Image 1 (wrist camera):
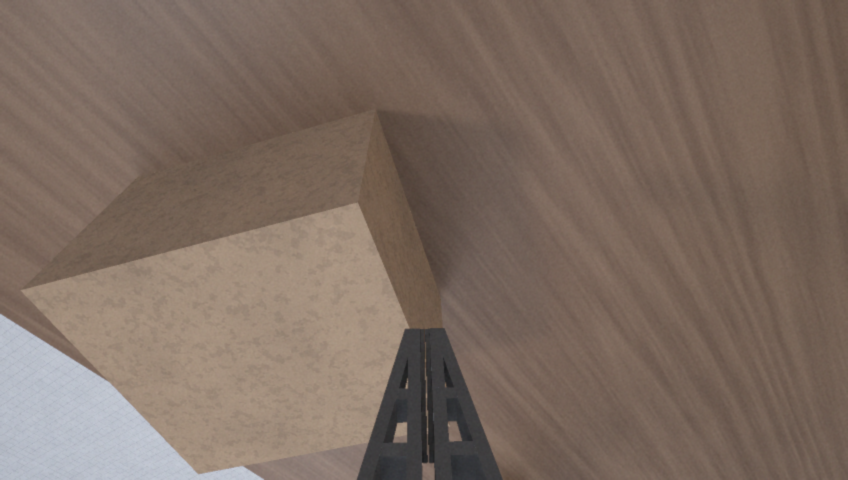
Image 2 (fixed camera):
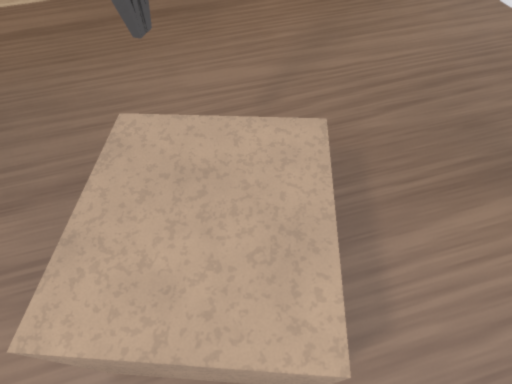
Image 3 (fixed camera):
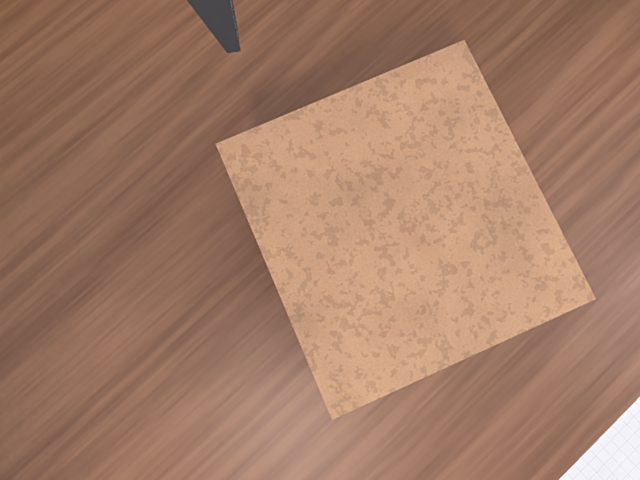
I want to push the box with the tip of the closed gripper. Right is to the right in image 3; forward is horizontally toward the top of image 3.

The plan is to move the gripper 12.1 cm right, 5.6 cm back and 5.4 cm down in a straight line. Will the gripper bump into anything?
Yes
